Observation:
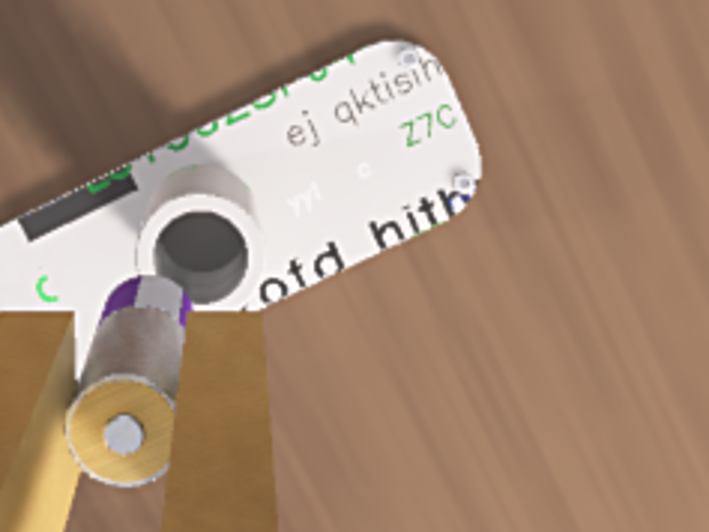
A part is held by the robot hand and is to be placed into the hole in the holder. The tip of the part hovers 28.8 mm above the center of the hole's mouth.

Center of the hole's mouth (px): (200, 257)
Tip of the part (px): (148, 319)
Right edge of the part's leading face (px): (195, 319)
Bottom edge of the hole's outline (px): (200, 304)
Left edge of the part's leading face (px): (102, 319)
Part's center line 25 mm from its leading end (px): (138, 368)
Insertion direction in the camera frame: [-0.01, -0.26, 0.97]
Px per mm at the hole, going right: 5.8
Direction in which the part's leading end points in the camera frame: [0.00, -0.30, 0.96]
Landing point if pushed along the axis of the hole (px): (156, 280)
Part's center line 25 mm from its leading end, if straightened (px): (139, 362)
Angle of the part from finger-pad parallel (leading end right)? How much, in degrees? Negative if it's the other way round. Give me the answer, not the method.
0
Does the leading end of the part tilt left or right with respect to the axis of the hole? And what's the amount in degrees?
1° right
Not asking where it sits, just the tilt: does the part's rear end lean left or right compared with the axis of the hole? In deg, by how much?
1° left
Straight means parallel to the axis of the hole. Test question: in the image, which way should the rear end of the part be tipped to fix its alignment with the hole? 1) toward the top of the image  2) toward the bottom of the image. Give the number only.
1
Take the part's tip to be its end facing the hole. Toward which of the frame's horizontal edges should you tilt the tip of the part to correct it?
Toward the bottom edge
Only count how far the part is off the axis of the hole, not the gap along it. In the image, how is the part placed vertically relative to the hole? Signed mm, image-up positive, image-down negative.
-3.9 mm
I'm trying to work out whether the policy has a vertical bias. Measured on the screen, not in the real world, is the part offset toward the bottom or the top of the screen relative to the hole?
Bottom
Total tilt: 2°
